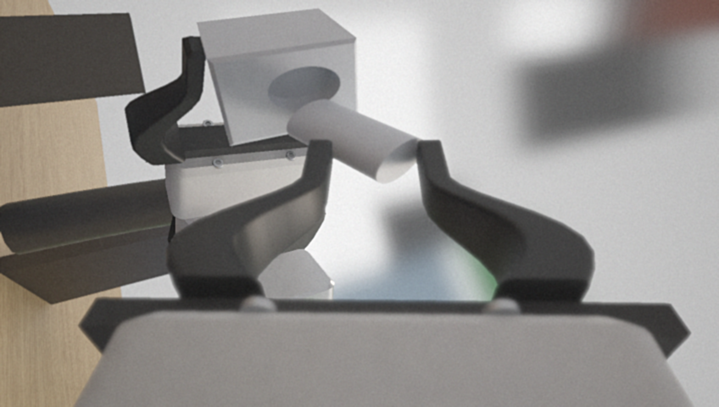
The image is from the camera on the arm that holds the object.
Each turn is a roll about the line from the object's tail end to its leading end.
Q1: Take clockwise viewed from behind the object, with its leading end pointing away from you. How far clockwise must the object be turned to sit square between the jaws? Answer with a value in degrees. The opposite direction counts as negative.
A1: 0

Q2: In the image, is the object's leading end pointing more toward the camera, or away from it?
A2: away
